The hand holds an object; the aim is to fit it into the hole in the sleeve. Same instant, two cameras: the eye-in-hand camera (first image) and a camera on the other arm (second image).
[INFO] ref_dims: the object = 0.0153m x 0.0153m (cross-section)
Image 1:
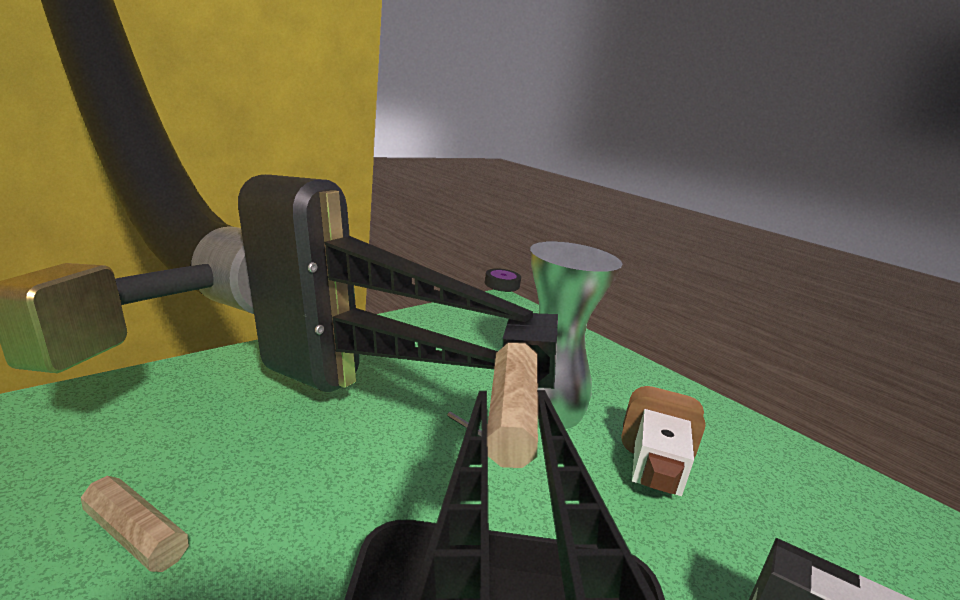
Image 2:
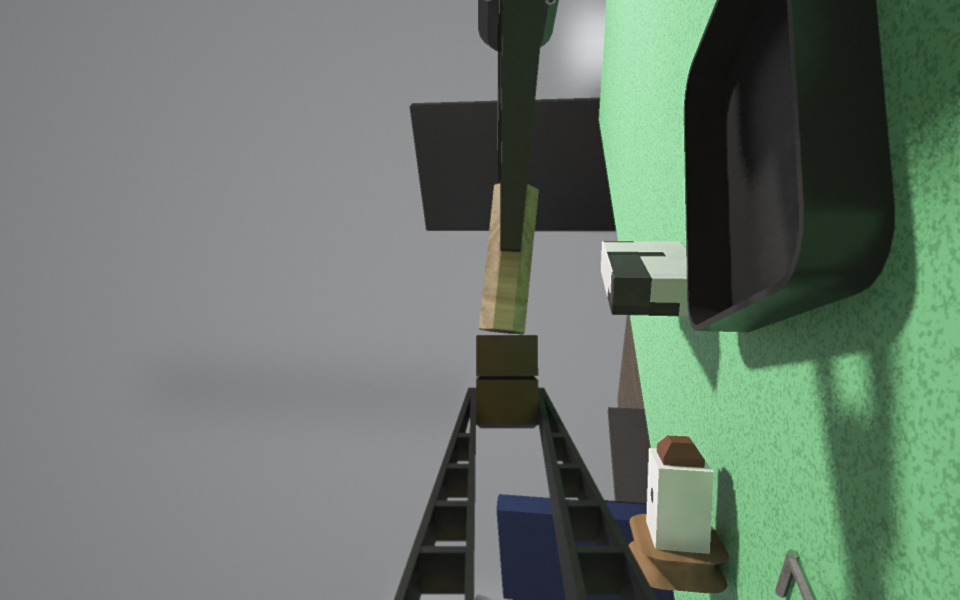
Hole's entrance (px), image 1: [528, 363]
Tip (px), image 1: [516, 360]
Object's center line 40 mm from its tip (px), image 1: [512, 427]
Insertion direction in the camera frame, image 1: [0.16, -0.32, 0.93]
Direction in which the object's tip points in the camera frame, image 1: [0.09, -0.42, 0.90]
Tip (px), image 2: [501, 331]
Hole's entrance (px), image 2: [505, 334]
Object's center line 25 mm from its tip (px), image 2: [508, 258]
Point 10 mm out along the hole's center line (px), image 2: [505, 305]
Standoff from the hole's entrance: 1 mm
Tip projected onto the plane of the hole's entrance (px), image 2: [501, 334]
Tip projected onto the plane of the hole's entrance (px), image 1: [516, 359]
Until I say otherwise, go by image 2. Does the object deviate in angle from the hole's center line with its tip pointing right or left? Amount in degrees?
Left, 6.0°
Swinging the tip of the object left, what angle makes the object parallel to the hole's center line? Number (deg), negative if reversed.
-6.0
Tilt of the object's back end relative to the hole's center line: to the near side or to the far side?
Far side
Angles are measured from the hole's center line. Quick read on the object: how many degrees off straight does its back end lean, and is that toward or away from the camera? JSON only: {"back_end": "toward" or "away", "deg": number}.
{"back_end": "away", "deg": 4.2}
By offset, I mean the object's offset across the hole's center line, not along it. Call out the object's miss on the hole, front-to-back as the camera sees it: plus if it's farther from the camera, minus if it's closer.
-5 mm
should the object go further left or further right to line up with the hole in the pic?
further right
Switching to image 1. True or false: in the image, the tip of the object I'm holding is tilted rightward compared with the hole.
False
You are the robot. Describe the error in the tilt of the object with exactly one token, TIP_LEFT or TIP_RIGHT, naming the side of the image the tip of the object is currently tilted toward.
TIP_LEFT
